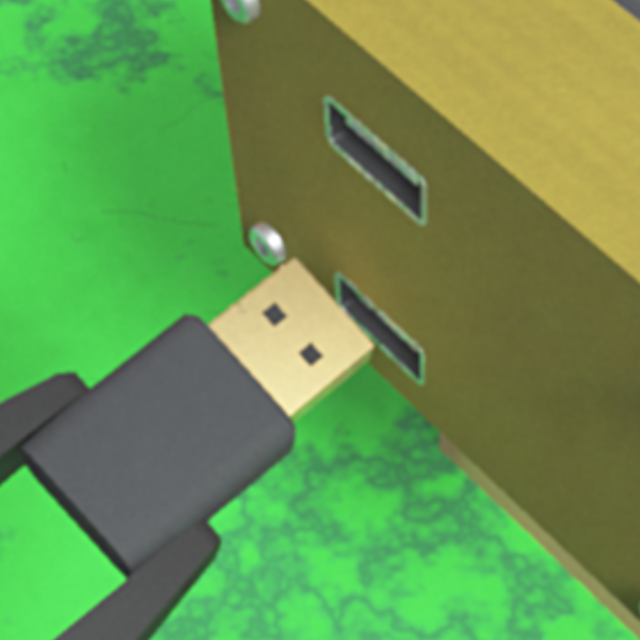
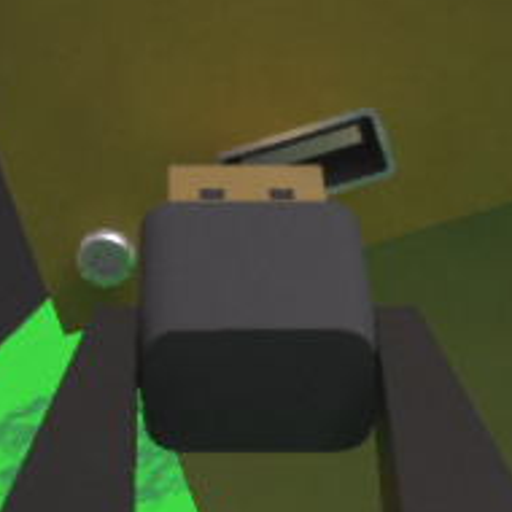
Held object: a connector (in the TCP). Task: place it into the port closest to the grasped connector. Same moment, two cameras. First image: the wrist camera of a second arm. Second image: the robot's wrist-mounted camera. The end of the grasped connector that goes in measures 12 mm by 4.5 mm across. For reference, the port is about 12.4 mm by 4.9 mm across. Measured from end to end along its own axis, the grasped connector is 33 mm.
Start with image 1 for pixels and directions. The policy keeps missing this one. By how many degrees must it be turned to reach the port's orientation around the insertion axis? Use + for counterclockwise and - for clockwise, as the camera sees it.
19°
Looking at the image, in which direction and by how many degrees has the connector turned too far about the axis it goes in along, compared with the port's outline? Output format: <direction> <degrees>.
clockwise 19
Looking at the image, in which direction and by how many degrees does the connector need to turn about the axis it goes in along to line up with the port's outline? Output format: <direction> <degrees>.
counterclockwise 19
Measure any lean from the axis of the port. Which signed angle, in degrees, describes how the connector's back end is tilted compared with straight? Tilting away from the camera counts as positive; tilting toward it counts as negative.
+3°
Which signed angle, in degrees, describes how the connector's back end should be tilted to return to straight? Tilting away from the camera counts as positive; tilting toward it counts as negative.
-3°
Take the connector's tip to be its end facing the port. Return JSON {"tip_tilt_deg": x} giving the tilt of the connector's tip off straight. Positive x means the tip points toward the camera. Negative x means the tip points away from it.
{"tip_tilt_deg": 3}
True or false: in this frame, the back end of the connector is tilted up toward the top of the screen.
False
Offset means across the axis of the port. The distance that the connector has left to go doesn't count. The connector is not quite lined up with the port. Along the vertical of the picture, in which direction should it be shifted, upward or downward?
Downward
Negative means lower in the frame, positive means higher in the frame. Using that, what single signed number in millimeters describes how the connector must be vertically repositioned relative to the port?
-4.2 mm
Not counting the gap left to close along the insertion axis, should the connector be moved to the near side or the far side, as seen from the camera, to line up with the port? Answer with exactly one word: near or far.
near
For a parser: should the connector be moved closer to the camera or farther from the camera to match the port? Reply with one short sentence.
It should be moved closer to the camera.
